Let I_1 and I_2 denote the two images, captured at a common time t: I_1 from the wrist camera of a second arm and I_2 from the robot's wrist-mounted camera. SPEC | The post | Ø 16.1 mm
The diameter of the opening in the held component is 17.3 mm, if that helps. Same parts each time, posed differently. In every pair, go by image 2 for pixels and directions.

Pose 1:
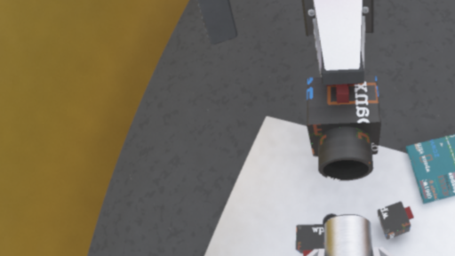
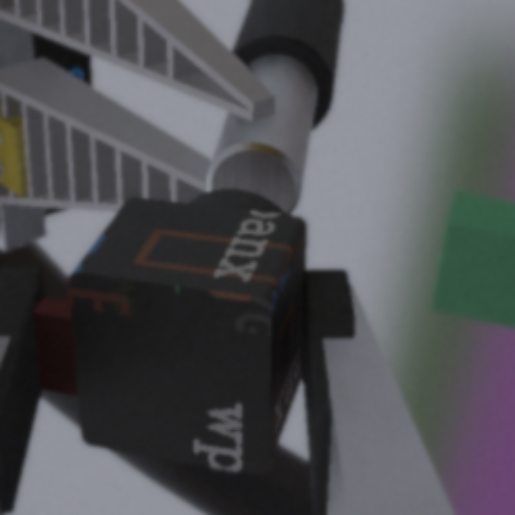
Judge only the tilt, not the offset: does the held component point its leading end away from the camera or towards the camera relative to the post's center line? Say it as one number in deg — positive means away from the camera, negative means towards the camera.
-2

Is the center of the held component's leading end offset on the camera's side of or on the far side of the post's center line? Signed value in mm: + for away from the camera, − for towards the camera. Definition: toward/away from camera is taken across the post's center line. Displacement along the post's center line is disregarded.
-0.1
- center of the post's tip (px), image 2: (253, 188)
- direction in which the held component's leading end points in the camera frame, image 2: [0.25, -0.37, 0.90]

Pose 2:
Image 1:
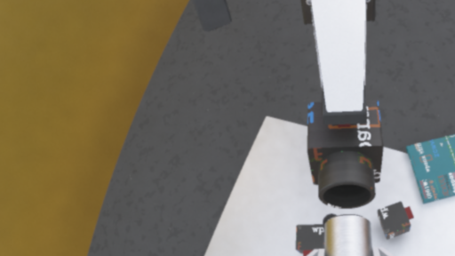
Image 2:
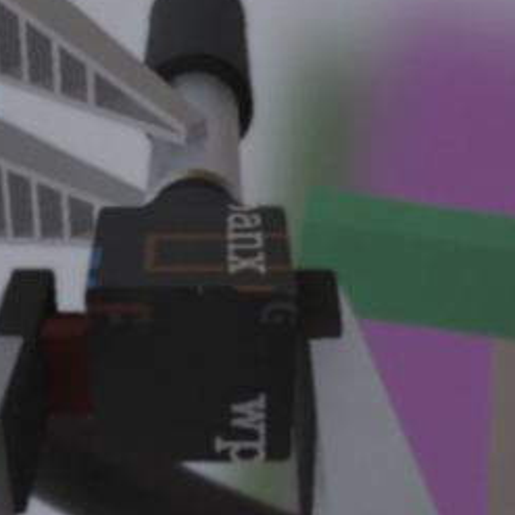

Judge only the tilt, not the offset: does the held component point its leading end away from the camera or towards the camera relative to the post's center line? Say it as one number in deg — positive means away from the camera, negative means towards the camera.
0

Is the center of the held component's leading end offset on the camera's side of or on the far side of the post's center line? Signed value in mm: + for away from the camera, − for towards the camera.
0.0
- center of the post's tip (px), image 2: (193, 217)
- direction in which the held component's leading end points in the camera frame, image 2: [-0.03, -0.38, 0.92]

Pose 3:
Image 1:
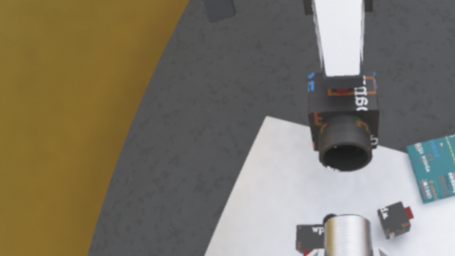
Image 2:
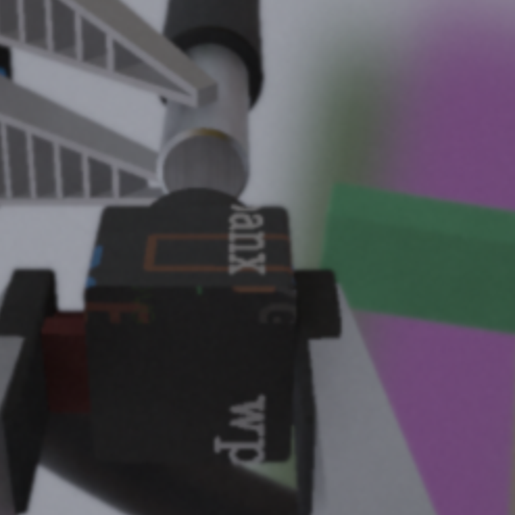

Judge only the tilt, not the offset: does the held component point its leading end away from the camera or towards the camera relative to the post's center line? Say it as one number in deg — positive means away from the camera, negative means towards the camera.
0

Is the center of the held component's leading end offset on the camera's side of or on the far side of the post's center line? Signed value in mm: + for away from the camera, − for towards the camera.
0.0
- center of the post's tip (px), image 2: (203, 173)
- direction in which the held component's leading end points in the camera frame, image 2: [0.00, -0.38, 0.93]

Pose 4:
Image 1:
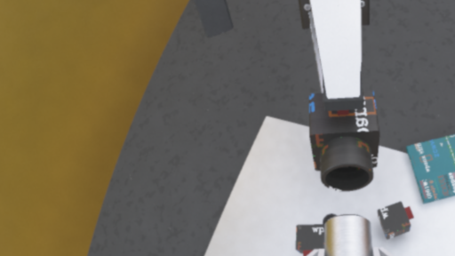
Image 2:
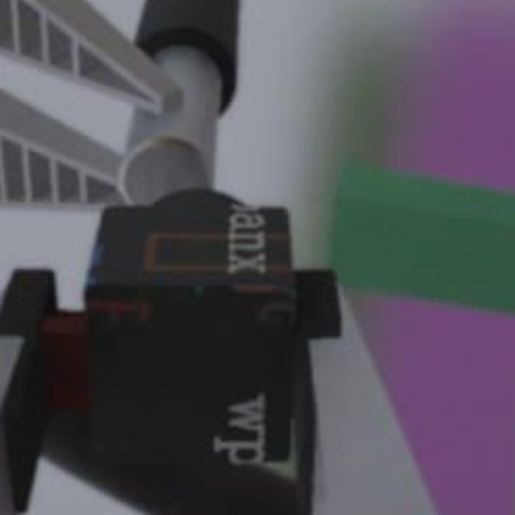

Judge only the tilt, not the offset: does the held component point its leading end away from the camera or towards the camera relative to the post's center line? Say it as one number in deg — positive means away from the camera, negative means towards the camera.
2
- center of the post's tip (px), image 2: (166, 182)
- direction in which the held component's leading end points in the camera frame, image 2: [0.00, -0.37, 0.93]

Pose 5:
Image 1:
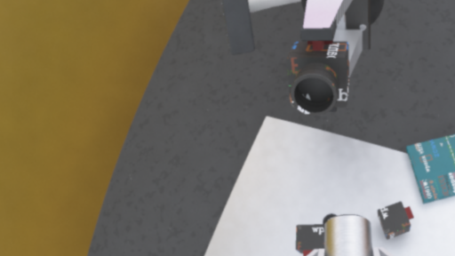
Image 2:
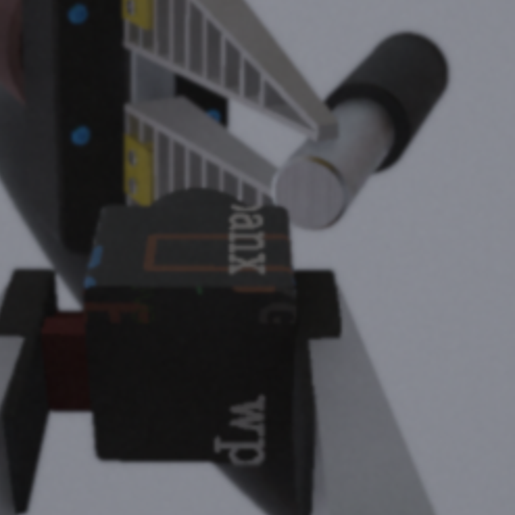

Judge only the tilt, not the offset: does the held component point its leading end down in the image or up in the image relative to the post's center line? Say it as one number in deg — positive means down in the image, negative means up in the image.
-5

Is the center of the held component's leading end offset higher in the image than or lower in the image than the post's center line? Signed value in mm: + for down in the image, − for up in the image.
-12.6
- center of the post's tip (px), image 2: (308, 195)
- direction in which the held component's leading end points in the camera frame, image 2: [0.00, -0.38, 0.93]

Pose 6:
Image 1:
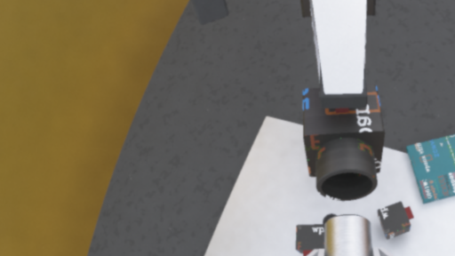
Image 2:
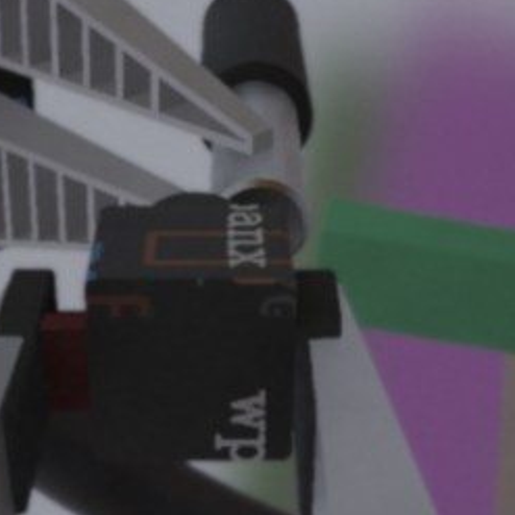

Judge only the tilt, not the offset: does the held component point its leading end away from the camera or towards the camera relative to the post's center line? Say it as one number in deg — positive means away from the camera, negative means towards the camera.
2
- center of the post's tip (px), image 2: (259, 227)
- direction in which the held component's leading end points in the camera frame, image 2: [-0.02, -0.34, 0.94]
